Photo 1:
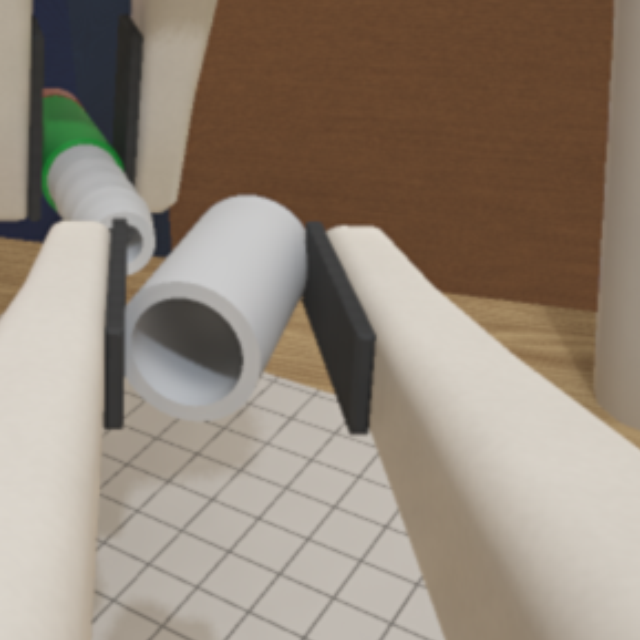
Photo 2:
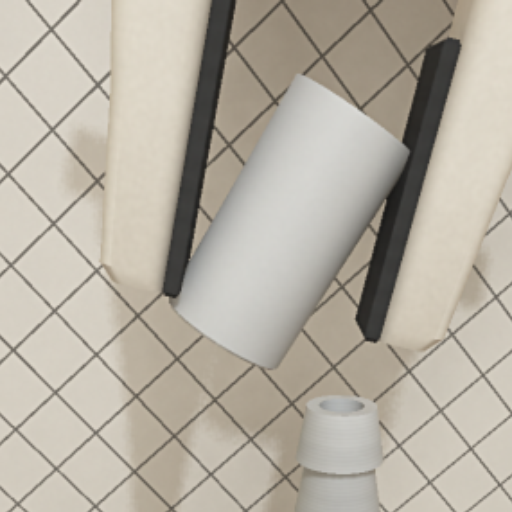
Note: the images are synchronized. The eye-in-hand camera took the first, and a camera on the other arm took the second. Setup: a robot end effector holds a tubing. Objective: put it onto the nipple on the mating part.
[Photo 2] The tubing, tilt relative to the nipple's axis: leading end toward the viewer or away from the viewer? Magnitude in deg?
Toward, 3 degrees
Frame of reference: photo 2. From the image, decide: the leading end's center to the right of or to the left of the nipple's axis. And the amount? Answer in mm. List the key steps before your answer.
Leading end at [222, 334], nipple at [341, 405]
Gap along the axis ≈ 8.4 mm
Pushed straight on, it lands at [224, 408]
Its miss has a component of 117.6 px to the left
Scale that way ≈ 8.7 px/mm
Offset = 117.6 / 8.7 = 13.5 mm
Answer: Left, 13.5 mm
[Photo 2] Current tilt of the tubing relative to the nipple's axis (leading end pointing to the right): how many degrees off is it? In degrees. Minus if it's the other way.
-32
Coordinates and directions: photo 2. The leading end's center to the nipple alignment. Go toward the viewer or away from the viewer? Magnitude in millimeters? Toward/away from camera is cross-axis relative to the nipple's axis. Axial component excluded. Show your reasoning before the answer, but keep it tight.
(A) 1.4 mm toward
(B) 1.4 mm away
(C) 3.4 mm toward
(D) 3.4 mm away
Photo 2: leading end at [222, 334], nipple at [341, 405]
Photo 1: leading end at [252, 253], nipple at [121, 244]
Let g be the gap along the axis, d the offset away from photo 2's camera, and s the offset to the right in photo 2
s ≈ -13.5 mm
In photo 2 it looks 7.3 mm out along the axis: 0.95 g + 0.3 d + 0.02 s = 7.3
In photo 1 it looks 8.6 mm out along the axis: 0.4 g + 0.79 d - 0.47 s = 8.6
Solving: g = 8.4 mm, d = -1.4 mm
Answer: B
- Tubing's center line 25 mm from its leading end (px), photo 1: [188, 348]
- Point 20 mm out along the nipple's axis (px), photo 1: [161, 311]
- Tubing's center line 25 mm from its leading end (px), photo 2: [351, 122]
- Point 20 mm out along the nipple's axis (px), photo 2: [349, 222]
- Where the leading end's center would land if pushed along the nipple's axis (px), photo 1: [230, 229]
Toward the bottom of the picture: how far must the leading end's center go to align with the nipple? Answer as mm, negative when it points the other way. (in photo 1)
1.0
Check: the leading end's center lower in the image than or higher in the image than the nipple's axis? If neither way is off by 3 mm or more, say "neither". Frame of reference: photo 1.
neither
